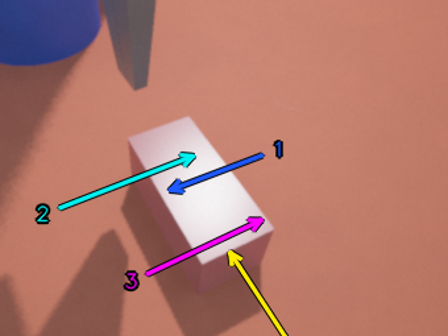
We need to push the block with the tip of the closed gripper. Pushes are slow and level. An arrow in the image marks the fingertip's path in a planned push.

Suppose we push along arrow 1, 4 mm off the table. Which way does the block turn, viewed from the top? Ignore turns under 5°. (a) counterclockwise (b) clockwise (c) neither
a
